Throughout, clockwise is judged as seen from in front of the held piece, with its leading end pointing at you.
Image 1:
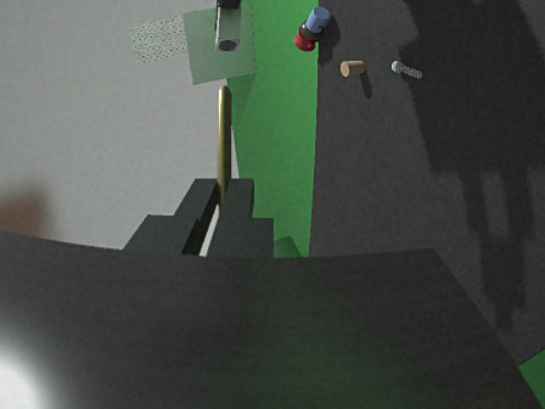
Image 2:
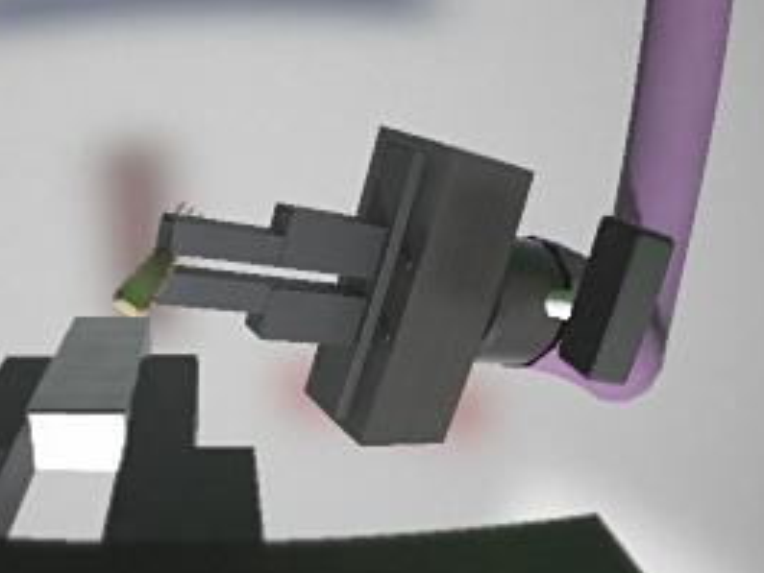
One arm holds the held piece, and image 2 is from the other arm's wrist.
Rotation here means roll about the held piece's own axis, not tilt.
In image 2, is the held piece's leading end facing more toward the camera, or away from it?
toward
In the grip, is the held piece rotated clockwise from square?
yes
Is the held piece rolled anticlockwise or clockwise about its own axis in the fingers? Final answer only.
clockwise
